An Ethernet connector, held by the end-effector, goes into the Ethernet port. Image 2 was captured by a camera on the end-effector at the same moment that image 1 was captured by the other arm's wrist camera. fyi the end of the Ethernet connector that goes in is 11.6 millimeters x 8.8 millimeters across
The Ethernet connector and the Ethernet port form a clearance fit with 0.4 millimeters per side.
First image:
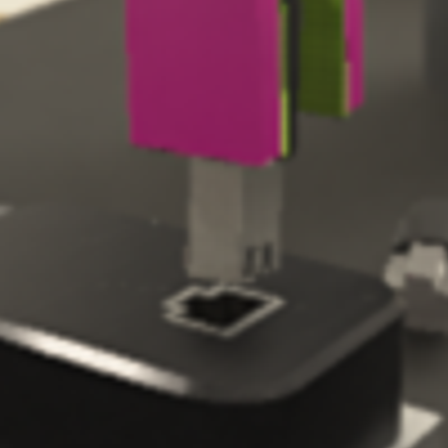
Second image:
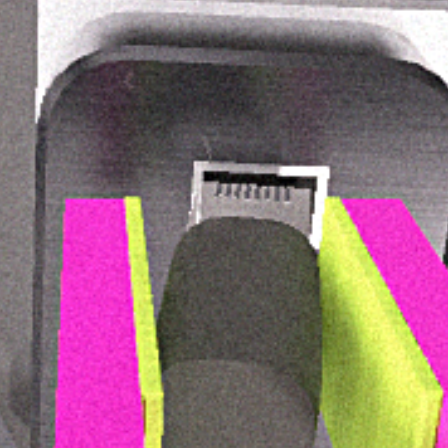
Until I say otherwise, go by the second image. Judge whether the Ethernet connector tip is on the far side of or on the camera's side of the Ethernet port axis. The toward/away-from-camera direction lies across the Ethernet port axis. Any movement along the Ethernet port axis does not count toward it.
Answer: camera's side
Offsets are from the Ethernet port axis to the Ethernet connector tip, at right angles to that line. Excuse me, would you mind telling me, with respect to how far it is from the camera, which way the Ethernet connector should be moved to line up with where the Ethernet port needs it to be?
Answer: Farther from the camera
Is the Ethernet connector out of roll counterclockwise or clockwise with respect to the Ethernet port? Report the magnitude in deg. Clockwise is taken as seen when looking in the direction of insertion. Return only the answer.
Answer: 2 deg counterclockwise
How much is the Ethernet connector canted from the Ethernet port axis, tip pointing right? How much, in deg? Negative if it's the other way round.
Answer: 7
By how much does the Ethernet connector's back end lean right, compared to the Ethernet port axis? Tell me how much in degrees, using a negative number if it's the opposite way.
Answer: -7
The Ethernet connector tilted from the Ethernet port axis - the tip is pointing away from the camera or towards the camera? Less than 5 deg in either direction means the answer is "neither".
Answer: neither
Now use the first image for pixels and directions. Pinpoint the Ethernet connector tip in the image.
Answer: (234, 273)
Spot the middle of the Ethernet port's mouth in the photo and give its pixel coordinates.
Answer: (224, 309)
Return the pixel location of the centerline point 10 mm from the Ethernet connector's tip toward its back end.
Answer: (237, 193)
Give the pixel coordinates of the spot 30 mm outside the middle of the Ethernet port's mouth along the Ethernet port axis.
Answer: (228, 73)
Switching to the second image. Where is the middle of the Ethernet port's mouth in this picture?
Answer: (257, 204)
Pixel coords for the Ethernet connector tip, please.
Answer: (252, 213)
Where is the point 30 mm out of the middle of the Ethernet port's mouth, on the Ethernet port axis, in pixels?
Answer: (286, 337)
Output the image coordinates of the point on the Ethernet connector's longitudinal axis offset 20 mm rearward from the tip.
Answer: (242, 305)
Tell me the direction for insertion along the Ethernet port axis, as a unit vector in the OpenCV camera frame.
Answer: [0.06, -0.37, 0.93]
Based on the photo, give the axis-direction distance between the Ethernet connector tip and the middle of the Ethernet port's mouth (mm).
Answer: 4.4
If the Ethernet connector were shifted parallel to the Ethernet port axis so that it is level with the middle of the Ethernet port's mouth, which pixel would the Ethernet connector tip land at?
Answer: (249, 197)
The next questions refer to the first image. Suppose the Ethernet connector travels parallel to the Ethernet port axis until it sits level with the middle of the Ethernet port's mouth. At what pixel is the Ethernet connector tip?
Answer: (233, 308)
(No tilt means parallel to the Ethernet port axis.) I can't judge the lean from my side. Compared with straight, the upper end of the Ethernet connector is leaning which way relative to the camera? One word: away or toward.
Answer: away
